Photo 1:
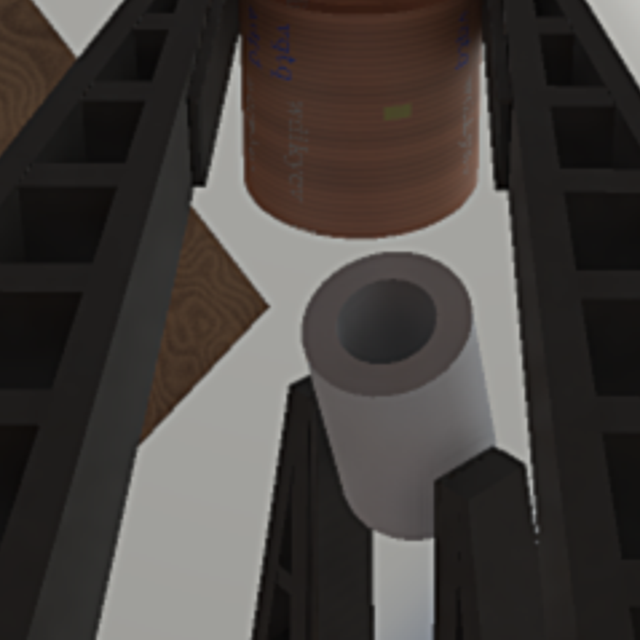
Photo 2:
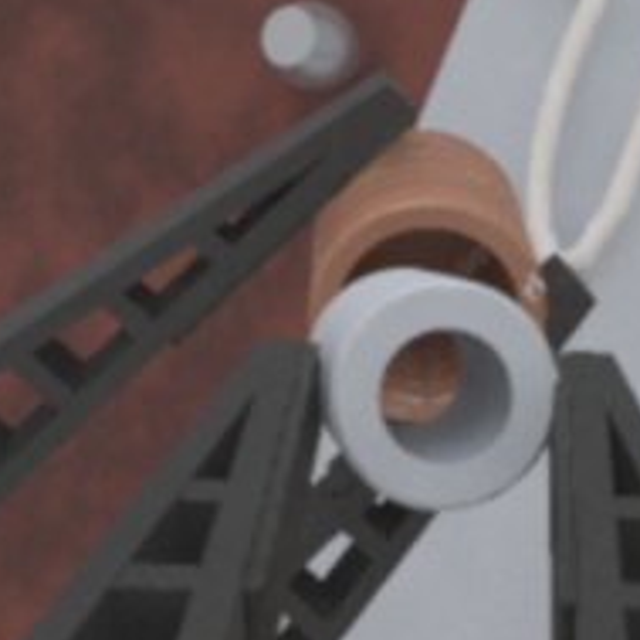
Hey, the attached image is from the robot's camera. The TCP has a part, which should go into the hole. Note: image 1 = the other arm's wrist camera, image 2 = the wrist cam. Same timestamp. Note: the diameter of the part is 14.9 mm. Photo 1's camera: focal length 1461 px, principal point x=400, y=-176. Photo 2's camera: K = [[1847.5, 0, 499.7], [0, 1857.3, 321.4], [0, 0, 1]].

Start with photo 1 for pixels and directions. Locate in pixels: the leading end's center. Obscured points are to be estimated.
x=386, y=320
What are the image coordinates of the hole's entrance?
x=361, y=175
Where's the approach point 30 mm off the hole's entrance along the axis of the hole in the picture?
x=361, y=468
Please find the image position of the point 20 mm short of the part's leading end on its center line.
x=418, y=458
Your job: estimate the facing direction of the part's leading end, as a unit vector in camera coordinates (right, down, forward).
[-0.14, -0.83, -0.54]
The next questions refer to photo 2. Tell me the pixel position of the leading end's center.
x=404, y=368
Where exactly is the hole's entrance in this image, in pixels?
x=428, y=315
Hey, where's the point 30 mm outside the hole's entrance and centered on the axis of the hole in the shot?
x=447, y=471
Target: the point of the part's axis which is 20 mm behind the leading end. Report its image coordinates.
x=443, y=394
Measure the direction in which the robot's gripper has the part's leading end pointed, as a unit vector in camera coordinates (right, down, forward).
[-0.18, -0.06, 0.98]
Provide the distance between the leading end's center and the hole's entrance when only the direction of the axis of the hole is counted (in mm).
13 mm
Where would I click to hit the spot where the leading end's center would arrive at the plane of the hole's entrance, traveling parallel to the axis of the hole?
x=399, y=307
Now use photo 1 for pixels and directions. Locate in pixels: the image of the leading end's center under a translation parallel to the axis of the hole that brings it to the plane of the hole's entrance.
x=387, y=183
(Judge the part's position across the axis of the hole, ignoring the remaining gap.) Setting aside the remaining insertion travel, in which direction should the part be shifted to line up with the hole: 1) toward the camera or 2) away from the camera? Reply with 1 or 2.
2
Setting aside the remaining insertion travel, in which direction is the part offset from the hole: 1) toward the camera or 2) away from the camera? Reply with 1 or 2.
1
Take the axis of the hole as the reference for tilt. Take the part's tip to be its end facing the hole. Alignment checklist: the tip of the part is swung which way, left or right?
left
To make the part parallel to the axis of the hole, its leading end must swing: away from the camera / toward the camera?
away
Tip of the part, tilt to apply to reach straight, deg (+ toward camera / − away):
-16°
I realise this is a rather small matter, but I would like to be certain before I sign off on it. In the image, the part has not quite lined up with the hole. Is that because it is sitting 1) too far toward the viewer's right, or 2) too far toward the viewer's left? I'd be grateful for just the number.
1
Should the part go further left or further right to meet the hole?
left
